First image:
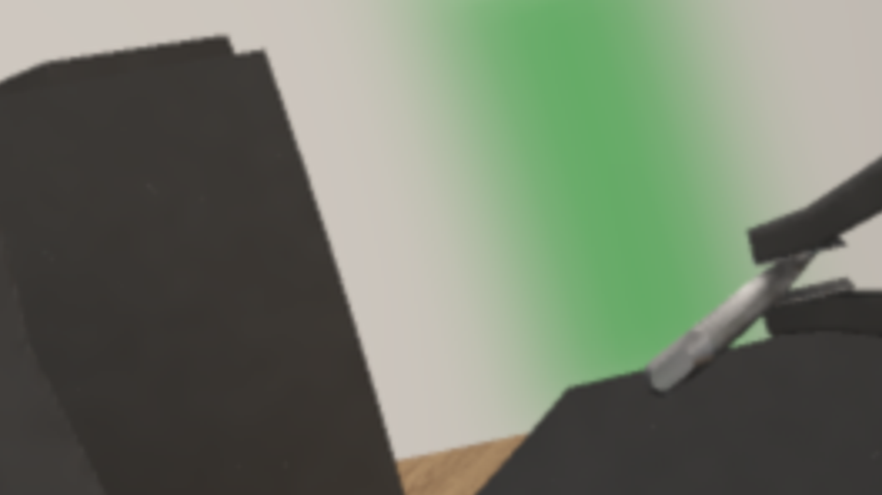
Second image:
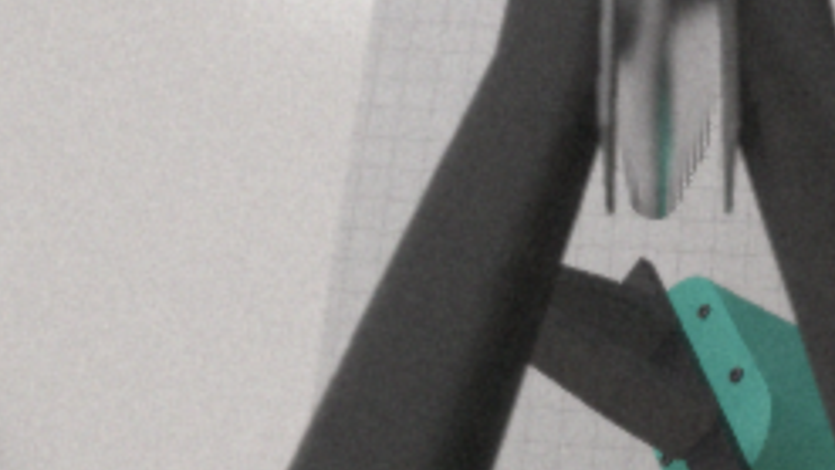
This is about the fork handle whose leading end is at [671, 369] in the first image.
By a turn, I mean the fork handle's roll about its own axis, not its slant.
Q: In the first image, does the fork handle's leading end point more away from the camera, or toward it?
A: Toward

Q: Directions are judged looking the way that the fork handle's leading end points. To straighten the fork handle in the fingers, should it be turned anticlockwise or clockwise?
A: Anticlockwise
